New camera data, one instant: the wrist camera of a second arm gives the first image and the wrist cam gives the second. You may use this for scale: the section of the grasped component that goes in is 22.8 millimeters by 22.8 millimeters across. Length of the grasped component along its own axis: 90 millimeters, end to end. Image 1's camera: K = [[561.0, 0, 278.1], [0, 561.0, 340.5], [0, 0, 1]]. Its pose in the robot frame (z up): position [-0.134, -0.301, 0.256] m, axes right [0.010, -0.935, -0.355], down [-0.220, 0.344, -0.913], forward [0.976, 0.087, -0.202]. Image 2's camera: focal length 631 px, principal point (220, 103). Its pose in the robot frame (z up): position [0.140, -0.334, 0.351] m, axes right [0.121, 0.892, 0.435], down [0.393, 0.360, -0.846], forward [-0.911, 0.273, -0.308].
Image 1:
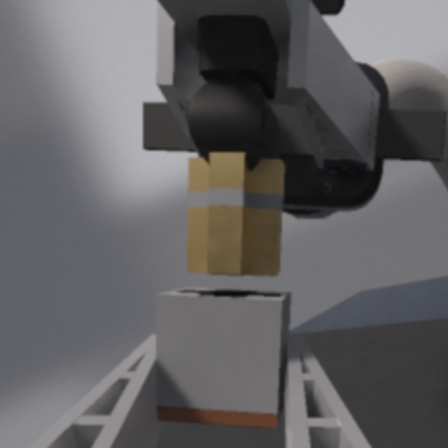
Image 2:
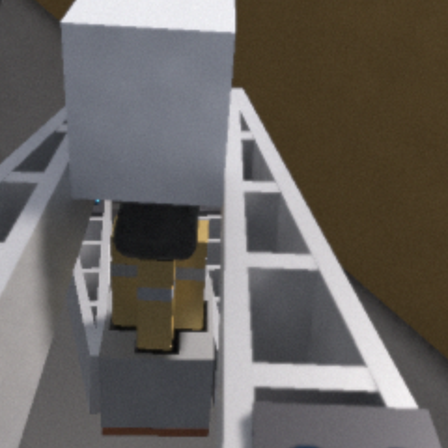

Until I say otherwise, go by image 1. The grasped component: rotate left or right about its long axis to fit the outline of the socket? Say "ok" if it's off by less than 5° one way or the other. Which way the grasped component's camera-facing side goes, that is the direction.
ok

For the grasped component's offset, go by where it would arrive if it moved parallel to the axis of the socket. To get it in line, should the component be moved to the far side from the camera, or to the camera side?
To the camera side, 4.6 mm.

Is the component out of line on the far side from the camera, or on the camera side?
On the far side from the camera, 4.6 mm.
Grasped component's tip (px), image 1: (233, 274)
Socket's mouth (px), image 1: (230, 293)
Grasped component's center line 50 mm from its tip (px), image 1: (240, 68)
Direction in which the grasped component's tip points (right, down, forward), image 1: [-0.04, 0.99, 0.15]
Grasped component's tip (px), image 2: (159, 315)
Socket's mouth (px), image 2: (159, 315)
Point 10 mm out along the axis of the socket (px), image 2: (160, 287)
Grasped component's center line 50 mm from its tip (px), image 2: (162, 150)
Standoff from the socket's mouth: 4.6 mm
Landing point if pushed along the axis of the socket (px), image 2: (158, 328)
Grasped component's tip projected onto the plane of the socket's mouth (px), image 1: (233, 292)

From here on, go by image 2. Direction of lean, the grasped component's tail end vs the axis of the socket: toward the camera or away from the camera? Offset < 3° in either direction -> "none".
none
